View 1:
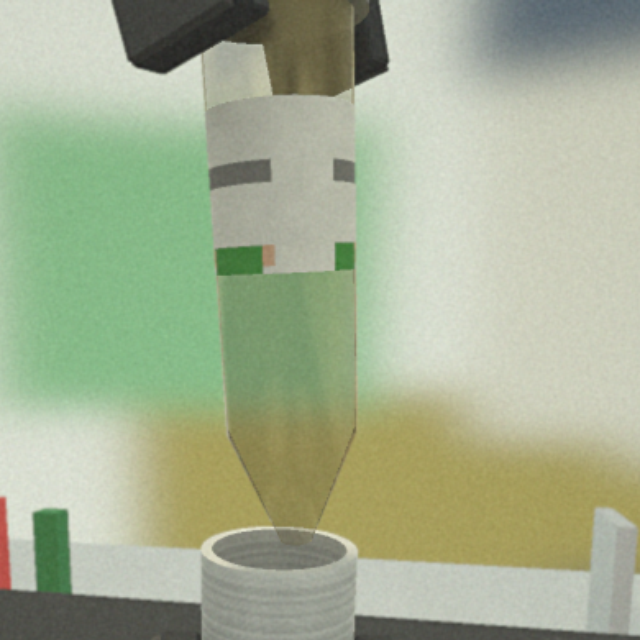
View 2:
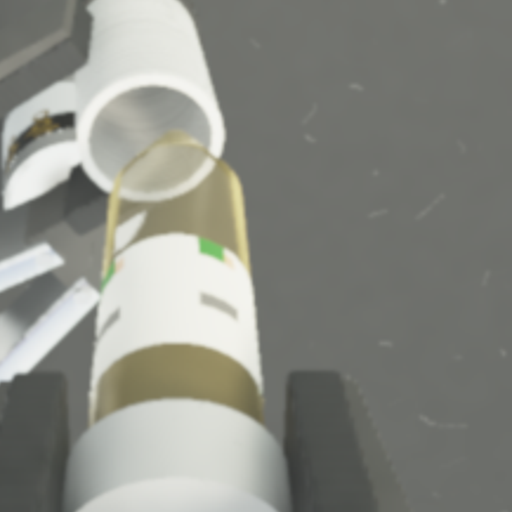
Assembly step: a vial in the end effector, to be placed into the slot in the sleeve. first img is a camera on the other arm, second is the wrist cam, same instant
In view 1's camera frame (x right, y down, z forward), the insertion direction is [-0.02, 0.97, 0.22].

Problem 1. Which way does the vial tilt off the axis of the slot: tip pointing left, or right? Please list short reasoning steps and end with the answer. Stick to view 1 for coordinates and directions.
Tip at (296, 539)
50 mm back along its center line: (285, 271)
If it were straight, that would be at (303, 272)
The difference has a component of 17.2 px left
At about 5.67 px/mm, that's 17.2 / 5.67 = 3.0 mm
Its rear end leans asin(3.0 / 50) = 3° that way, so its tip points right
So: right
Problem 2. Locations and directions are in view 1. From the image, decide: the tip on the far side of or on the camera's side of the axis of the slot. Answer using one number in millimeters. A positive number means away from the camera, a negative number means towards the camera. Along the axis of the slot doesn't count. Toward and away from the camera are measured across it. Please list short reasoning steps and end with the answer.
View 1: tip at (296, 539), slot at (279, 547)
View 2: tip at (175, 142), slot at (150, 140)
Let g be the gap along the axis, d the offset away from view 1's camera, and s the offset to the right in view 1
s ≈ 3.2 mm
In view 1 it looks 1.6 mm out along the axis: 0.95 g + 0.3 d = 1.6
In view 2 it looks 5.0 mm across the axis (right is positive): 0.9 d + 0.44 s = 5.0
Solving: g = 0.4 mm, d = 4.0 mm
So: 4.0
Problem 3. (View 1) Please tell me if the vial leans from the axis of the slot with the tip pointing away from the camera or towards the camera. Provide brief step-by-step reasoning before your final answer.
If it were straight, the vial would be seen about 73° from end-on
It's seen about 68° from end-on
Its rear end leans 73 - 68 = 5° towards the camera, so its tip points away from the camera
So: away
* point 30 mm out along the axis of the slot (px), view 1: (282, 388)
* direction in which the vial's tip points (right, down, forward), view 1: [0.04, 0.95, 0.30]
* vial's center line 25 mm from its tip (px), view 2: (176, 210)
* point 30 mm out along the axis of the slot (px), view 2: (164, 224)
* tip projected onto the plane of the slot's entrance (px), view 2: (175, 141)
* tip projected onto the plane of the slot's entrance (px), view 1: (296, 541)
